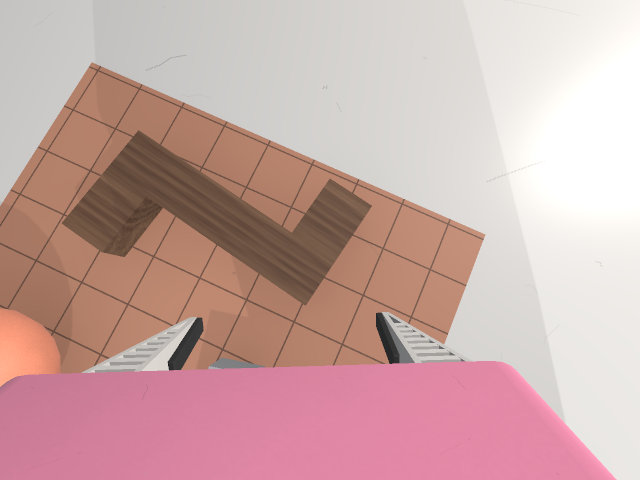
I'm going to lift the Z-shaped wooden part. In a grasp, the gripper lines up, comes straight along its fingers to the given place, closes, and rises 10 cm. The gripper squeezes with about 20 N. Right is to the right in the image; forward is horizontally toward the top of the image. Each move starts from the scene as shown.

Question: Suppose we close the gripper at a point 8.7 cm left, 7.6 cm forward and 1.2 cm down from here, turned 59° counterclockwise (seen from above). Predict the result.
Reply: The fingers miss it, and close on air.

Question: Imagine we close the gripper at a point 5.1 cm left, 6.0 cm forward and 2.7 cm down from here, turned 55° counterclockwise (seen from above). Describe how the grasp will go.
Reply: It's held firmly, and lifts cleanly.

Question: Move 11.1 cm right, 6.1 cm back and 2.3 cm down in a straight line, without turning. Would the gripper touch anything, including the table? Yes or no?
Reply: No
